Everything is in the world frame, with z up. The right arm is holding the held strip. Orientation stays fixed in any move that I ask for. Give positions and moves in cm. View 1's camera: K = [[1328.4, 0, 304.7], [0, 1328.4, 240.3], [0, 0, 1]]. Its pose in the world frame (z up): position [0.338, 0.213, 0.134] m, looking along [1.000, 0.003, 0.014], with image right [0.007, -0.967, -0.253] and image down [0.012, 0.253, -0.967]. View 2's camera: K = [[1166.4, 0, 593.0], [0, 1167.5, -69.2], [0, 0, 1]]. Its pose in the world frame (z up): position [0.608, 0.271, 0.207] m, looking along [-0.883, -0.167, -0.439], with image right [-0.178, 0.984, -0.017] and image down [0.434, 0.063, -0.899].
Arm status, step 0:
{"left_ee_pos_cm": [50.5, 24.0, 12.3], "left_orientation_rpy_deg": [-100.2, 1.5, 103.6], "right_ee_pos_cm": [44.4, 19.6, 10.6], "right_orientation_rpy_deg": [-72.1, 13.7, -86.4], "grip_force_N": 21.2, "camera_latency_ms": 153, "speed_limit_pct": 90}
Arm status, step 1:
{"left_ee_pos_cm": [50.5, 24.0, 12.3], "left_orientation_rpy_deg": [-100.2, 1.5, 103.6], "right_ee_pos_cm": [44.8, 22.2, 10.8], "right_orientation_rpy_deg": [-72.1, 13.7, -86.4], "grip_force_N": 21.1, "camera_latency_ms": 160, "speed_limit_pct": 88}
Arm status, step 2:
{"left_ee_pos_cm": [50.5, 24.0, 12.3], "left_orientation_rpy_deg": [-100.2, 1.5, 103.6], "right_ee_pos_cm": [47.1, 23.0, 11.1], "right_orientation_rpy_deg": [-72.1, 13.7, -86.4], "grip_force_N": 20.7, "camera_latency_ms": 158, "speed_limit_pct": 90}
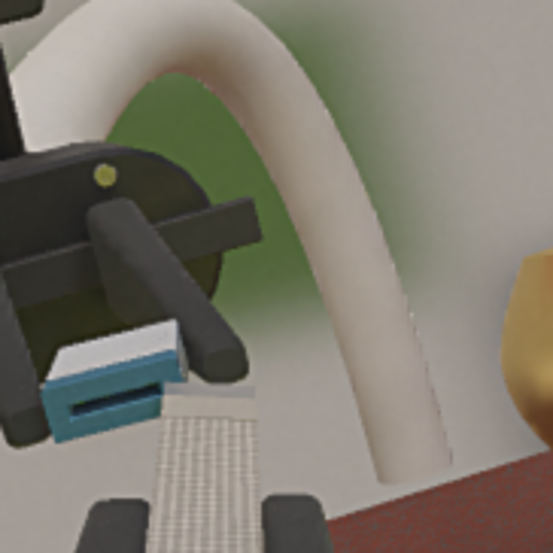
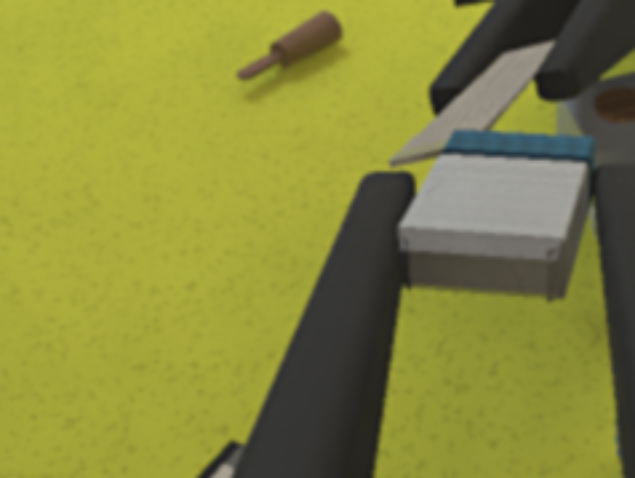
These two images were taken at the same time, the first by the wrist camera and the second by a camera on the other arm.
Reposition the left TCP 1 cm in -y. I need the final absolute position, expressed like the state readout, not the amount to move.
[50.5, 23.0, 12.3]
